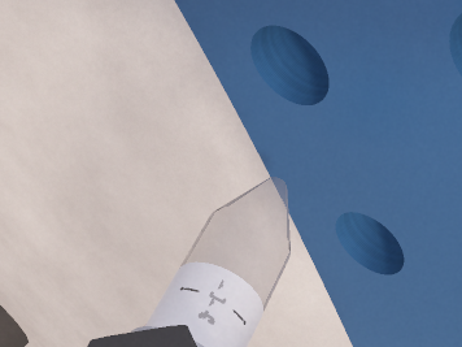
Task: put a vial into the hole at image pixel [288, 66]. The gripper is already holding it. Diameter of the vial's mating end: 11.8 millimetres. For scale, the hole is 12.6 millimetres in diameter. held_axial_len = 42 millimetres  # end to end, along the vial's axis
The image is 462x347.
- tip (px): (277, 184)
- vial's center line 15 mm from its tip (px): (235, 263)
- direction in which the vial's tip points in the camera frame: [0.46, -0.76, 0.45]

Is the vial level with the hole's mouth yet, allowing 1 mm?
no
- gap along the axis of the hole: 0.8 cm
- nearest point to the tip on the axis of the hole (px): (252, 100)
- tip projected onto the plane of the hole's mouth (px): (310, 149)

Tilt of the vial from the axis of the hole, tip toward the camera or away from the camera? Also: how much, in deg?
10.7° away

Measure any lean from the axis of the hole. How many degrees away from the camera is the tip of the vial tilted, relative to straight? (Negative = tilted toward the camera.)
10.7°

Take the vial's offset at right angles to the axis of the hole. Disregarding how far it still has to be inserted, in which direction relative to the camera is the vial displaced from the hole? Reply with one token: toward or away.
away

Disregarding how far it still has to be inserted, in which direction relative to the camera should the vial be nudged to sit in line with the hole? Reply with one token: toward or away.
toward

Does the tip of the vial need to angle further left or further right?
Further right
